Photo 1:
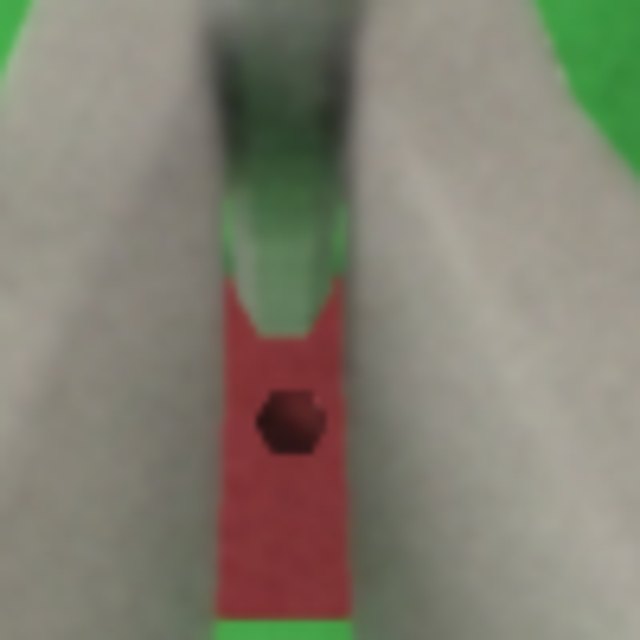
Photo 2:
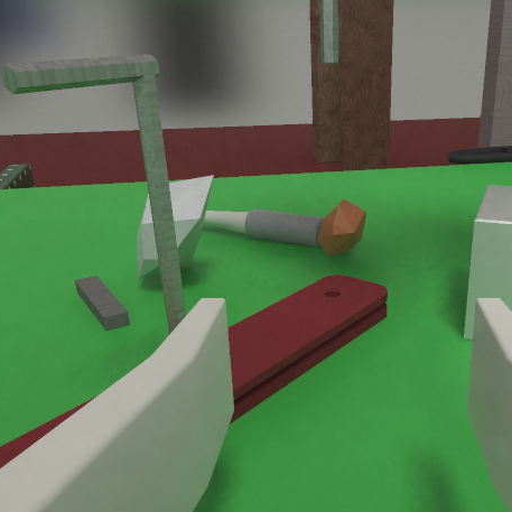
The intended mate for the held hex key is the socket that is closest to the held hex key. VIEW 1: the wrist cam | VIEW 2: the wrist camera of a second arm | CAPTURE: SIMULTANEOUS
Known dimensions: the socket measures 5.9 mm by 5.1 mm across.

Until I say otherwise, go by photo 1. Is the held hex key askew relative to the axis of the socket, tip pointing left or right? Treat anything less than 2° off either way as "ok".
ok
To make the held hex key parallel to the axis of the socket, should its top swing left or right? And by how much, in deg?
0°
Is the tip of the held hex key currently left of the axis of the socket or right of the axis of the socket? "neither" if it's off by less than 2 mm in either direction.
neither
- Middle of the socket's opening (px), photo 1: (291, 422)
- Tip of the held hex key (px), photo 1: (283, 294)
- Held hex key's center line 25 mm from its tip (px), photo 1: (283, 214)
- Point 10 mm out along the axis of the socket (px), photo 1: (291, 408)
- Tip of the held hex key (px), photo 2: (329, 63)
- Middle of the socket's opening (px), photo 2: (332, 294)
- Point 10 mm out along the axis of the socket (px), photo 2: (332, 266)
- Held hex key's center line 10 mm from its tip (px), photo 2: (329, 24)
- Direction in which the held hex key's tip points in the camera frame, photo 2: [0.00, 0.89, 0.45]
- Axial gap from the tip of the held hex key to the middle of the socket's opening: 72.9 mm
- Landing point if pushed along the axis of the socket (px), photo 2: (332, 295)
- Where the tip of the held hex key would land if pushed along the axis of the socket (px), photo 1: (283, 430)
